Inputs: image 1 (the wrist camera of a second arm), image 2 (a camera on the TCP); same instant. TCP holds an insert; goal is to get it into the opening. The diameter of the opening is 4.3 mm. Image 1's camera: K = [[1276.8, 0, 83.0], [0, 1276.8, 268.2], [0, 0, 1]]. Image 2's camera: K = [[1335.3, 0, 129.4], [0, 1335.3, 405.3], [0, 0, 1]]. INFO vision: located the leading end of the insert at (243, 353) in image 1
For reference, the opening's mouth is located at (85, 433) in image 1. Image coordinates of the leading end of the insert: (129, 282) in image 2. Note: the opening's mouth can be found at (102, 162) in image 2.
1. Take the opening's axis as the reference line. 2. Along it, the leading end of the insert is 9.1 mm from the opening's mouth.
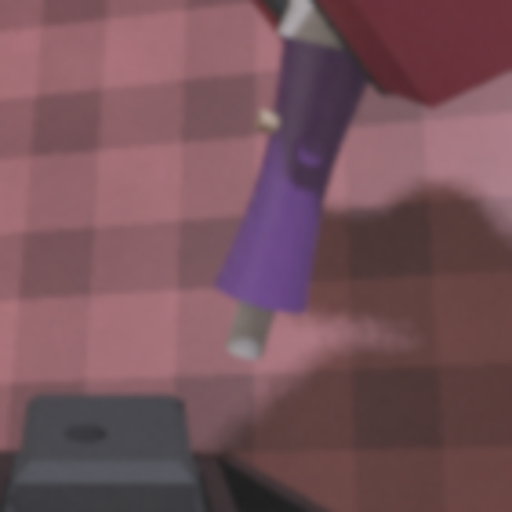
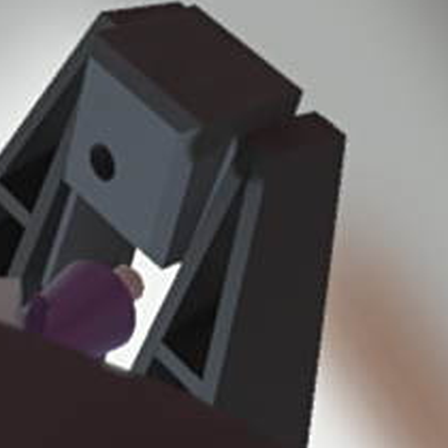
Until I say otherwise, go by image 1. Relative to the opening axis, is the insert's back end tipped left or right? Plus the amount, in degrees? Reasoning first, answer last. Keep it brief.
Tip at (243, 353)
30 mm back along its center line: (329, 53)
If it were straight, that would be at (255, 46)
The difference has a component of 78.3 px right
At about 10.92 px/mm, that's 78.3 / 10.92 = 7.2 mm
Its back end leans asin(7.2 / 30) = 14° that way, so its tip points left
So: 14 degrees right

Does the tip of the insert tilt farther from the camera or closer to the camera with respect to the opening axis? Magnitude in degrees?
7 degrees closer
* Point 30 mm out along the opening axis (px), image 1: (84, 142)
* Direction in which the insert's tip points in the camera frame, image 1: [-0.24, 0.95, 0.20]
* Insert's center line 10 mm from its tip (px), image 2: (70, 323)
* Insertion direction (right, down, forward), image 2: [0.75, -0.37, 0.55]
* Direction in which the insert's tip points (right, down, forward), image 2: [0.55, -0.44, 0.71]
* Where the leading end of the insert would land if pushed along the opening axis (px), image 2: (195, 254)
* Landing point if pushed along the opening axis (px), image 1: (240, 437)
